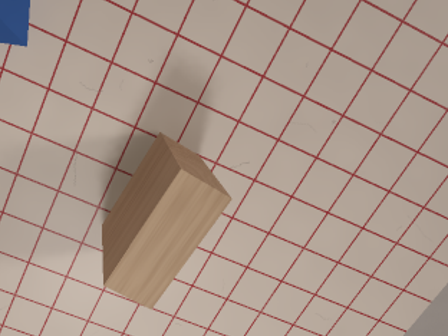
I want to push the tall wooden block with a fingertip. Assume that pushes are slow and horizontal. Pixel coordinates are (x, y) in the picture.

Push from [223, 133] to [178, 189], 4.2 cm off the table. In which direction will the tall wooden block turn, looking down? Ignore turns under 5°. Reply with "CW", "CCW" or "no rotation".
no rotation
